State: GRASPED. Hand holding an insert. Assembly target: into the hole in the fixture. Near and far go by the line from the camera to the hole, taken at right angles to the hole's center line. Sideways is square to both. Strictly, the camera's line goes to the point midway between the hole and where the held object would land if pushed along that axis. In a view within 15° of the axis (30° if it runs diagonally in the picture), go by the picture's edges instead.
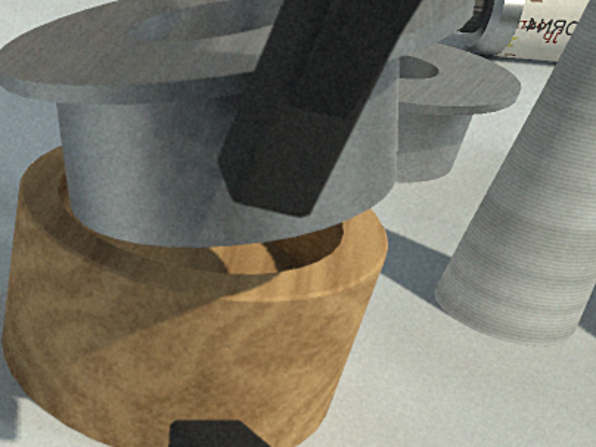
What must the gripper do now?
Swing the insert's top 16° to the right and 2° nearer to the camera, pivoting on its lower end. Shift the insert 2.9 mm to the left and 12.8 mm further from the camera. Then slide it straight in.
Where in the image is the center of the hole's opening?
(196,201)
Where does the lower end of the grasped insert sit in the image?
(223,182)
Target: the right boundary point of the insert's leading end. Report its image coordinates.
(395,171)
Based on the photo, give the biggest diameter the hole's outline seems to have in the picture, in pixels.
288 px
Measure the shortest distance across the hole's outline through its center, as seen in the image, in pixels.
120 px
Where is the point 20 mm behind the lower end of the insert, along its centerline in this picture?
(213,26)
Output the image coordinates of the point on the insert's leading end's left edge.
(73,192)
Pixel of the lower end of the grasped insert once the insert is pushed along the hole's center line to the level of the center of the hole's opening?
(207,245)
